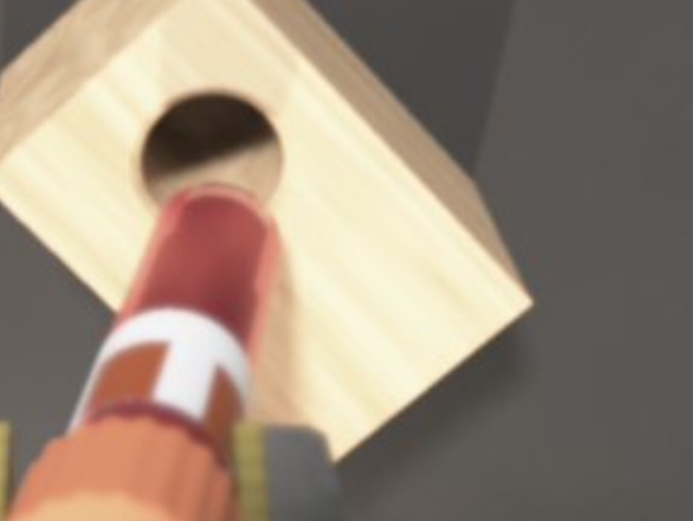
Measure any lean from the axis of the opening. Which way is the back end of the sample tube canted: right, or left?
It's canted left.
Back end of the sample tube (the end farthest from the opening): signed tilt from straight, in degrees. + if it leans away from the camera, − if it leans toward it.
-3°
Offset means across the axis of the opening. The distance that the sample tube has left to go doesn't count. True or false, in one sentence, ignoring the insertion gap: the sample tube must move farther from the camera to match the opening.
False, it must not move farther from the camera.
